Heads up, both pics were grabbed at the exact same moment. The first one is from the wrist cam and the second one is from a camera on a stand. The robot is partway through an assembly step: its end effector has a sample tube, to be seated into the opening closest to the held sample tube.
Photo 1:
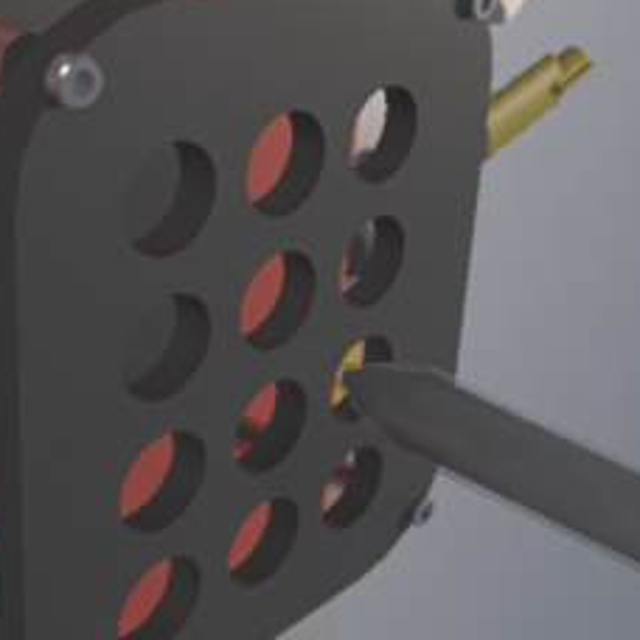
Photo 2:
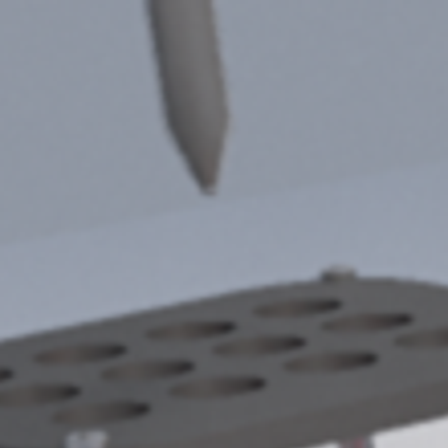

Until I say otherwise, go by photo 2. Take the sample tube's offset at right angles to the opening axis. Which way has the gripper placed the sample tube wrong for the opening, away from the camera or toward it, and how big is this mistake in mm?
Toward the camera, 2.4 mm.

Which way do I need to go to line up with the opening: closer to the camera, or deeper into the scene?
Deeper into the scene.

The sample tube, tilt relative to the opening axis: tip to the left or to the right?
Right

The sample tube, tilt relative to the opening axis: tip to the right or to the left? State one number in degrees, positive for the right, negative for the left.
3
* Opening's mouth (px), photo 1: (167, 348)
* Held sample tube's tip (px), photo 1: (340, 373)
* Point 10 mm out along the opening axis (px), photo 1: (252, 384)
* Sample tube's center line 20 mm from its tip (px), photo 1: (514, 458)
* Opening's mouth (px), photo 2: (190, 330)
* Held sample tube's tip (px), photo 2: (209, 194)
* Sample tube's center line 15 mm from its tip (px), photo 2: (189, 67)
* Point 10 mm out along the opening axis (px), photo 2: (181, 248)
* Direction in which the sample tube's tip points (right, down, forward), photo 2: [0.13, 0.92, 0.37]
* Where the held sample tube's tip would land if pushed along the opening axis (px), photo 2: (224, 331)
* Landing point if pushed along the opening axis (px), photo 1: (199, 315)
